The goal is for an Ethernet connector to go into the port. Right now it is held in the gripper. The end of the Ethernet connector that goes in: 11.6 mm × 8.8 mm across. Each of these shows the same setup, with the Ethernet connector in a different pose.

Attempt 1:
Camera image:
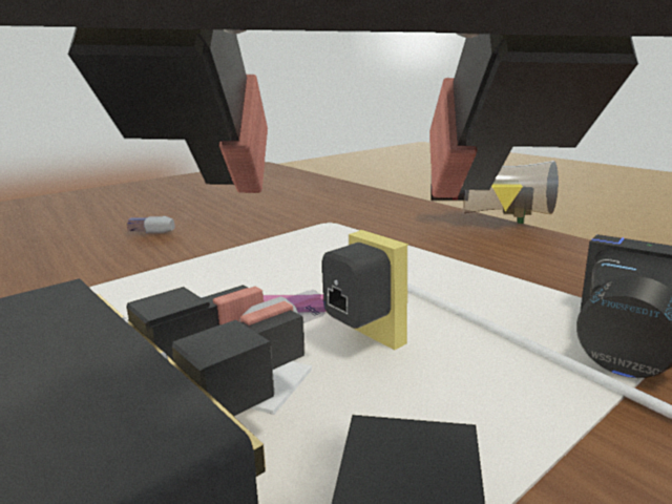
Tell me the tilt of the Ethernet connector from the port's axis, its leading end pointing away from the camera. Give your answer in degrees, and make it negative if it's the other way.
2
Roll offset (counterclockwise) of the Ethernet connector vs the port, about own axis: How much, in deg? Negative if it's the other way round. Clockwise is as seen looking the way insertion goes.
-10
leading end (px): (316, 302)
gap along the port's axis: 7.6 mm

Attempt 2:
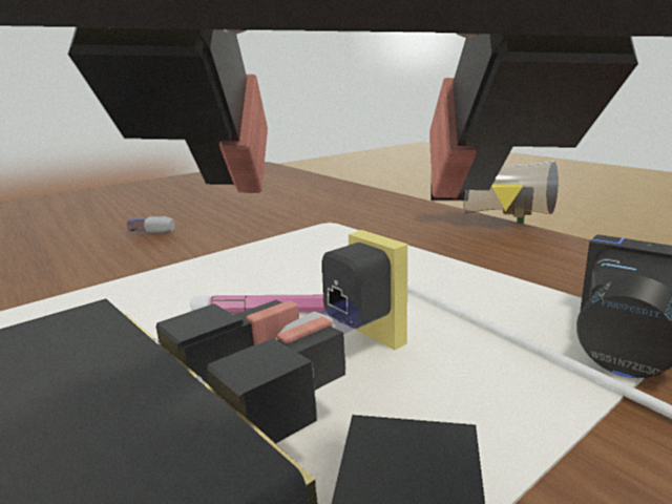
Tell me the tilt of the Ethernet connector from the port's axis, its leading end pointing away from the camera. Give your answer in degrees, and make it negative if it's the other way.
4
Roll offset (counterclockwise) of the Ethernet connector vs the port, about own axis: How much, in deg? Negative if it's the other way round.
2
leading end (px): (350, 313)
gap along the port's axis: 4.3 mm

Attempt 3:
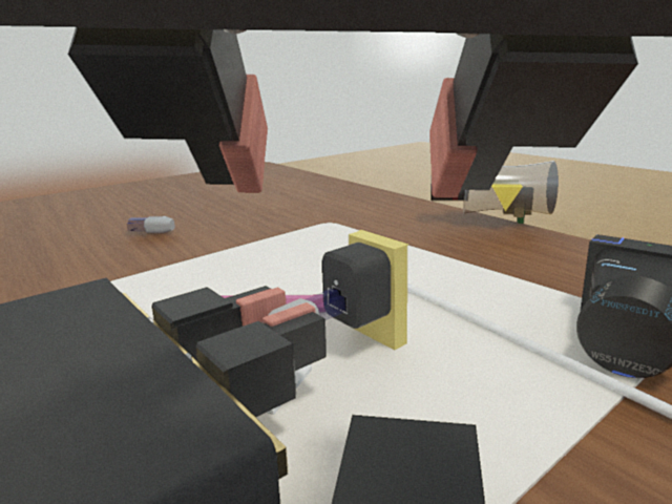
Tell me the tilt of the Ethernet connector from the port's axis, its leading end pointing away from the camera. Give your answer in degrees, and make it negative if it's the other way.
1
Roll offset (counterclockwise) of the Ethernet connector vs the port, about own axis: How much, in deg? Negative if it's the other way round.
7
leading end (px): (336, 301)
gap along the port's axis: 0.5 mm

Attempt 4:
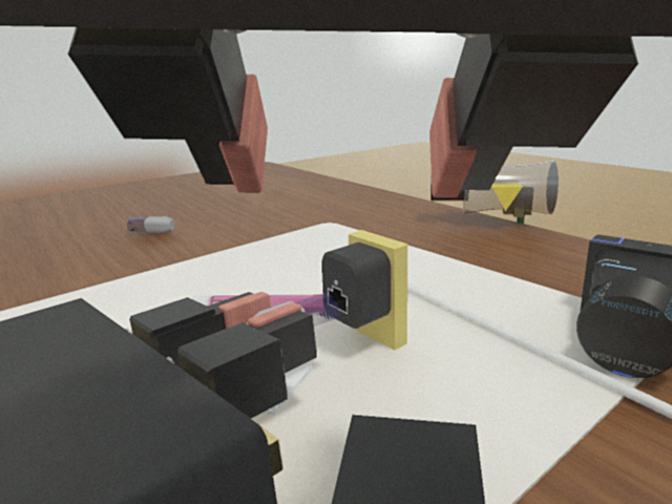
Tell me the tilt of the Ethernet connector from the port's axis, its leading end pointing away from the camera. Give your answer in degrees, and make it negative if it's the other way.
-3
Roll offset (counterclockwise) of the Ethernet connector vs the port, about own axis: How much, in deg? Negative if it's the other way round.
5
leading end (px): (329, 306)
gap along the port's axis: 8.9 mm
